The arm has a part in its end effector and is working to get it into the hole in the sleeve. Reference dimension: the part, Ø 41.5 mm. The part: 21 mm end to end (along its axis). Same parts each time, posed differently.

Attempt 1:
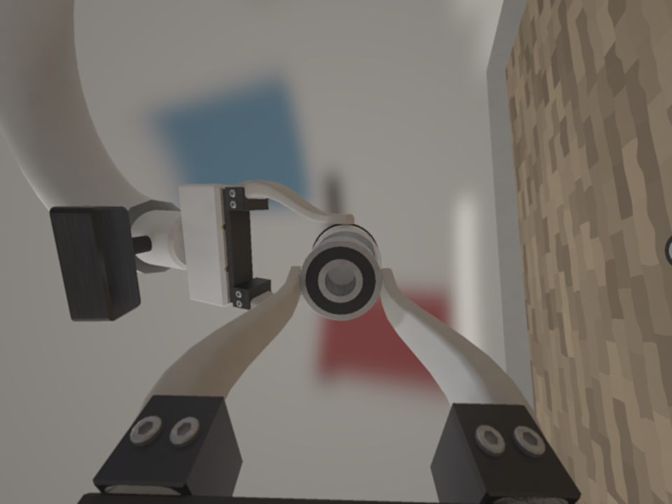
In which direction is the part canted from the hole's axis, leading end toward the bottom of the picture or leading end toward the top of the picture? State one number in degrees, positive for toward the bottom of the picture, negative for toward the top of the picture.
3
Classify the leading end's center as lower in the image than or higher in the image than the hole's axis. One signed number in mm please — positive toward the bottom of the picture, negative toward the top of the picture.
1
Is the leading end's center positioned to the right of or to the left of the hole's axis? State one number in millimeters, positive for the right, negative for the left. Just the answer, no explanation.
-2
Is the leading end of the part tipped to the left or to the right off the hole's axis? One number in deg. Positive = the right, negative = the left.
2
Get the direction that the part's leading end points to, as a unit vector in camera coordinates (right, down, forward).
[0.04, -0.15, 0.99]

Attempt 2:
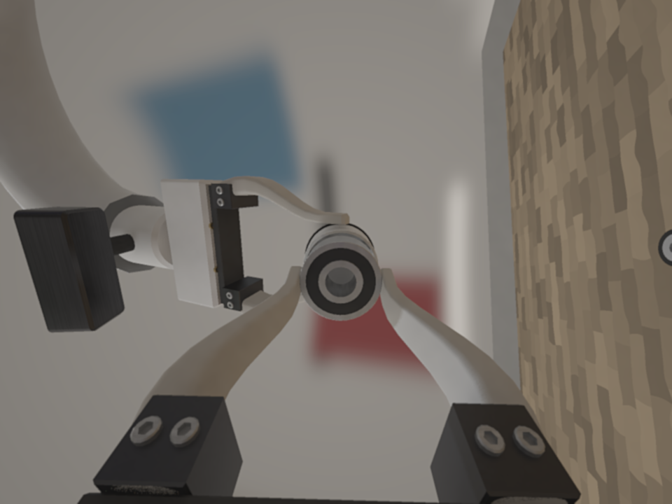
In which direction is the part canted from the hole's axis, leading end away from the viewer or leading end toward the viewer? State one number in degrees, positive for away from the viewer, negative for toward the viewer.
3
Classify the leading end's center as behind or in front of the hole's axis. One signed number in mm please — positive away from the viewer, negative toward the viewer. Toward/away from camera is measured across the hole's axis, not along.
0
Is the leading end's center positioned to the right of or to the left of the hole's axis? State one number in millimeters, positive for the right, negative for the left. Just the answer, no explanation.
0
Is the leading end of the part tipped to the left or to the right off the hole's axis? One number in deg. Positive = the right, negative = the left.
2
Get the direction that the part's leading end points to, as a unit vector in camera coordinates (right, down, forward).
[0.01, -0.20, 0.98]

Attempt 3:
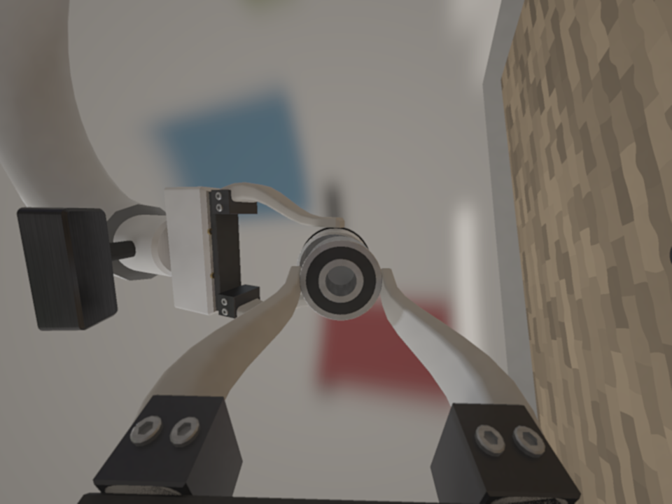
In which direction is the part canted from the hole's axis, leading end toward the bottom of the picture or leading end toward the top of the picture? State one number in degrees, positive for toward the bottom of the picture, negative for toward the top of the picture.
1
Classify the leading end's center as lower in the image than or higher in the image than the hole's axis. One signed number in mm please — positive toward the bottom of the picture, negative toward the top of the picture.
0
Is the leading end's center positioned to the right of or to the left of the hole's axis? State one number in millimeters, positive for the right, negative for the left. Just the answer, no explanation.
4
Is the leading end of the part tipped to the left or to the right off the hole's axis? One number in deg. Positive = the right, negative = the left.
-1
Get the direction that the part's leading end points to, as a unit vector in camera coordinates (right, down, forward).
[-0.01, -0.15, 0.99]

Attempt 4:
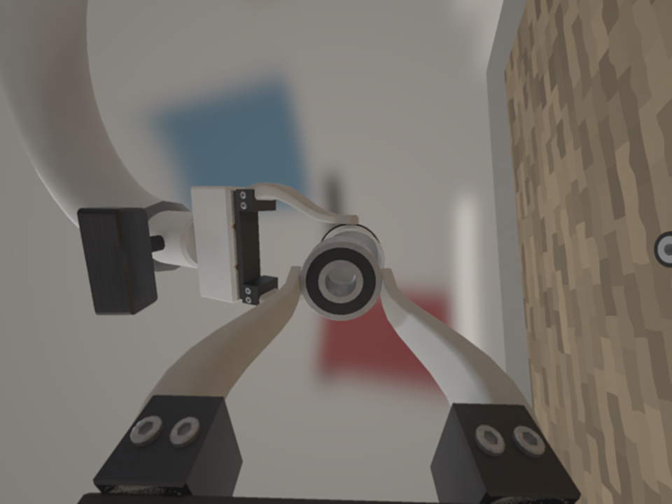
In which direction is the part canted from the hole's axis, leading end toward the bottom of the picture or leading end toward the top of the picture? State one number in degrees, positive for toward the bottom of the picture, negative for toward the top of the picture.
1
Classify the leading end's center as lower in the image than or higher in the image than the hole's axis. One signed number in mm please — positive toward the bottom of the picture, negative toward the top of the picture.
0
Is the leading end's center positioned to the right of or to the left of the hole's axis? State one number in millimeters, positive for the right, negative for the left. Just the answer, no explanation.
-6
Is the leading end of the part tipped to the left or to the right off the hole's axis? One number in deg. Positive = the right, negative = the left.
0
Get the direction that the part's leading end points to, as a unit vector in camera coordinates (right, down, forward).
[0.01, -0.18, 0.98]

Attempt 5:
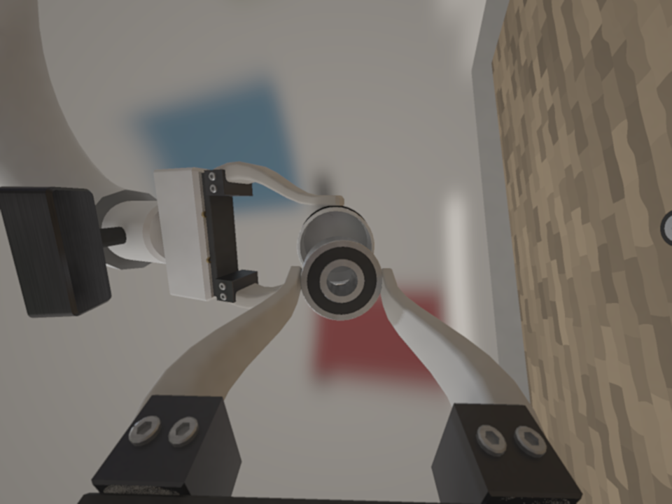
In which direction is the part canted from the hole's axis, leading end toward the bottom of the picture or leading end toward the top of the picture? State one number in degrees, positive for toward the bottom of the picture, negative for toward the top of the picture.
2
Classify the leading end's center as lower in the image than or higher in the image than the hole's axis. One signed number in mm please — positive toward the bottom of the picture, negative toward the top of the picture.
14
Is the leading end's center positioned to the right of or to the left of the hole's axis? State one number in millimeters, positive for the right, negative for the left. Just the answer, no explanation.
2
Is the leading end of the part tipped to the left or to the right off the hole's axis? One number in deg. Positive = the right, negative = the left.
-4
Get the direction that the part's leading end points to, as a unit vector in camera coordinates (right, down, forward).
[-0.09, -0.16, 0.98]

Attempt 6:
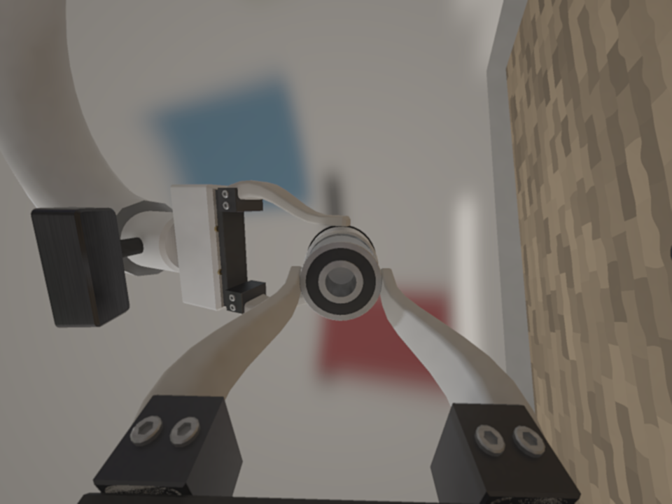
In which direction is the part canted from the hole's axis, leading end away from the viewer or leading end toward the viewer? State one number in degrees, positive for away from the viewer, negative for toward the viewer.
0
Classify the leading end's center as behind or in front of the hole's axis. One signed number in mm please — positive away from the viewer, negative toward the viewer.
0
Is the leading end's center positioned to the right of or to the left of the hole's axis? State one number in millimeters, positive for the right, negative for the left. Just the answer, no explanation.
0
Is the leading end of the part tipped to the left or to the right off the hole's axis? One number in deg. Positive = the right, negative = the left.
0
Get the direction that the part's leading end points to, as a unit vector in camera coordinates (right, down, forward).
[0.01, -0.20, 0.98]

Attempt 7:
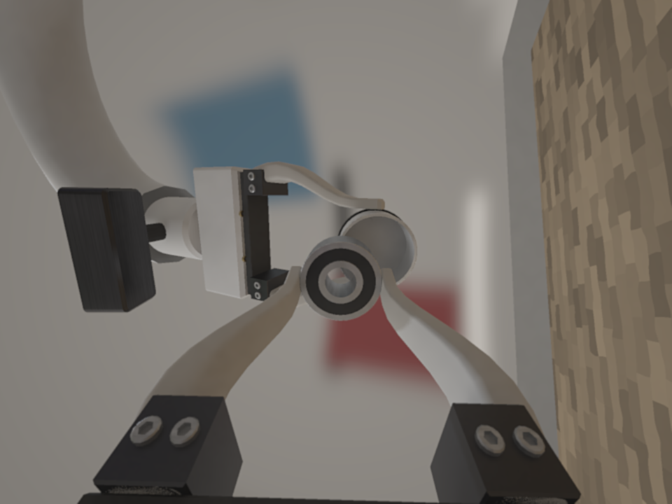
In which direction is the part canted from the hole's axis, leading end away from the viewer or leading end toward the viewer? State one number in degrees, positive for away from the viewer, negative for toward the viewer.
0
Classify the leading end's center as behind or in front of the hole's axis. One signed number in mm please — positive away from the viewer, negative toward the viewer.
8
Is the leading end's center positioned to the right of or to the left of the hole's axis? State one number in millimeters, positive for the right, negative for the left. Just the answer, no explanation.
-22
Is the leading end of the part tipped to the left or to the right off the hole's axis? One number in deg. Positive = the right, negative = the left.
-2
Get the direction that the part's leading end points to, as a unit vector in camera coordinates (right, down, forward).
[0.01, -0.21, 0.98]

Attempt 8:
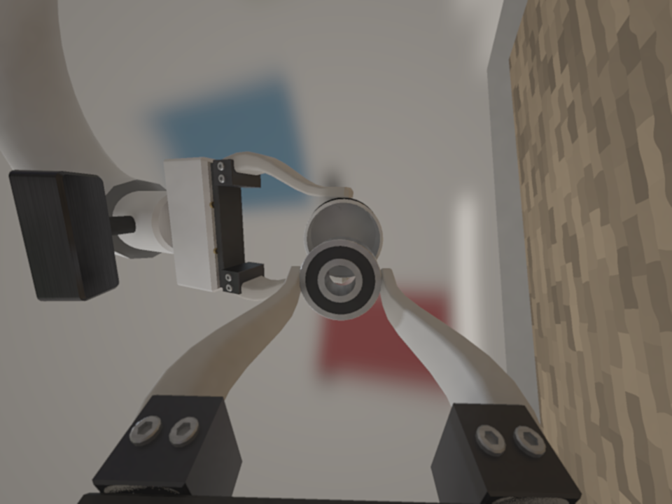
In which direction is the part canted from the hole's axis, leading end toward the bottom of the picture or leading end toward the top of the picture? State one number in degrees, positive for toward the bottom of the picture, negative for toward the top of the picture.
4
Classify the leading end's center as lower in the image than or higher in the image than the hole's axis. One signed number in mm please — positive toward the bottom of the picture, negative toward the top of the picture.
19
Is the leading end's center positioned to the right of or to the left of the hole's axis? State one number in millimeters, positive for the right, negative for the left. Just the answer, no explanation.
0
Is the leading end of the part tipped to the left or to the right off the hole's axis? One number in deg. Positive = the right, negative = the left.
3
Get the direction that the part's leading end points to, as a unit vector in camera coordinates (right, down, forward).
[0.07, -0.13, 0.99]
